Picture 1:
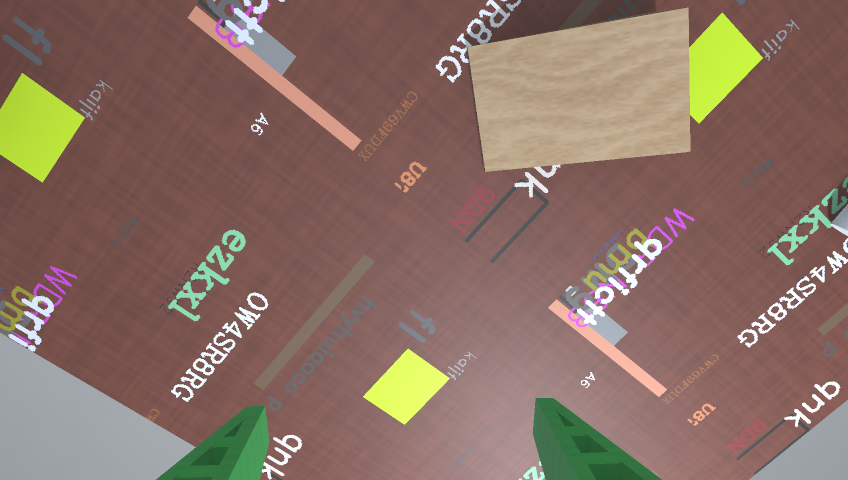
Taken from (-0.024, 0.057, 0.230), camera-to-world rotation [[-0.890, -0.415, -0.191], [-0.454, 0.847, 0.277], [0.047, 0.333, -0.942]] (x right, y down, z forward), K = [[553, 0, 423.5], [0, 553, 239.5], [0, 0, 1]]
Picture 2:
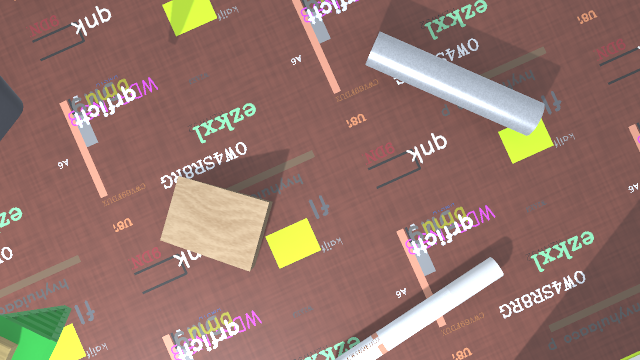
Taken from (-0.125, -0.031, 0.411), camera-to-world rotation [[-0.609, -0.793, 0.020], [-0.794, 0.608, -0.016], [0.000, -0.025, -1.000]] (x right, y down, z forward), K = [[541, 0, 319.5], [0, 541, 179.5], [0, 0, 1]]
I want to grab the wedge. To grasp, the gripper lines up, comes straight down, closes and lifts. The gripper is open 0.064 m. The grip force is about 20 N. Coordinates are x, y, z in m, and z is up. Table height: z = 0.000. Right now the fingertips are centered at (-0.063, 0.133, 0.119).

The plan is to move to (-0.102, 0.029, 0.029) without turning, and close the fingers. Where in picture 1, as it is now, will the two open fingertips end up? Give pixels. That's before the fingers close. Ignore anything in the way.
(536, 76) and (714, 76)

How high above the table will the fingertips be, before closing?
0.029 m

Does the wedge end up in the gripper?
No.
